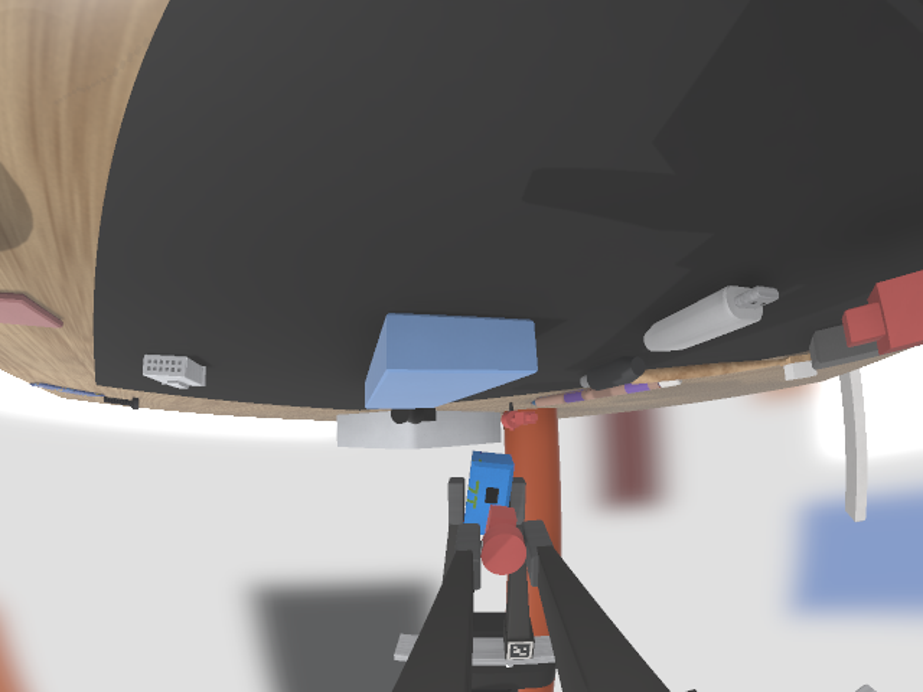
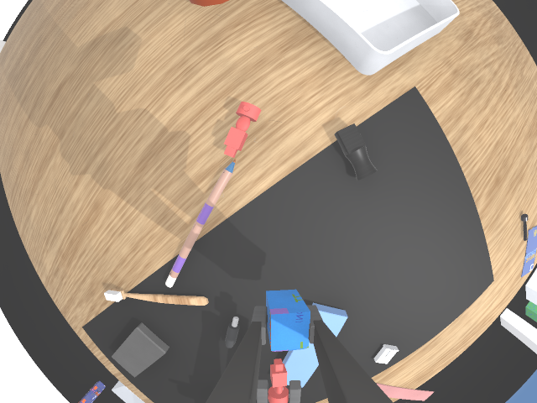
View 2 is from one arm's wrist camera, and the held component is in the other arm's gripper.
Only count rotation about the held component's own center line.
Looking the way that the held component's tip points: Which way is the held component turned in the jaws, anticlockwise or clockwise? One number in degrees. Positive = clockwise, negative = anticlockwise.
11.7
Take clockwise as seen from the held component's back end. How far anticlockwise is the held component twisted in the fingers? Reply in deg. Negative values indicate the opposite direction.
-11.7
